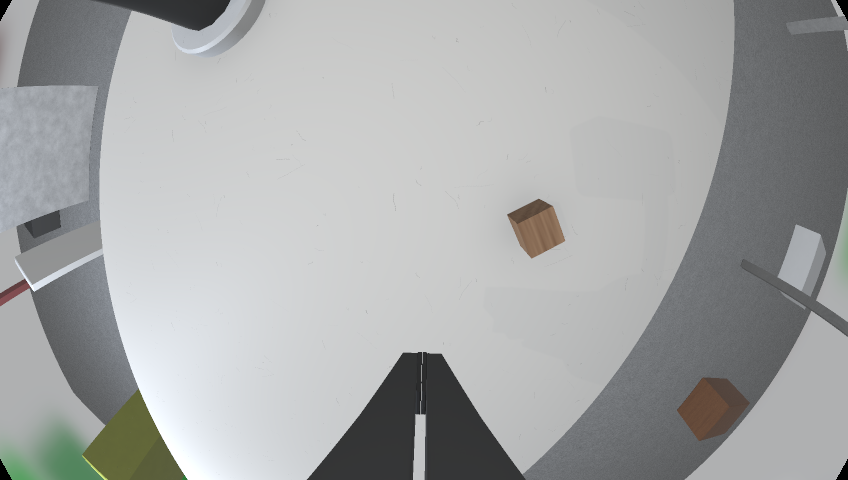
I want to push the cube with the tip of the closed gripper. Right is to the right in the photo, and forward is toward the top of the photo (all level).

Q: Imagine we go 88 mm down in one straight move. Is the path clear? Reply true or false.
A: true
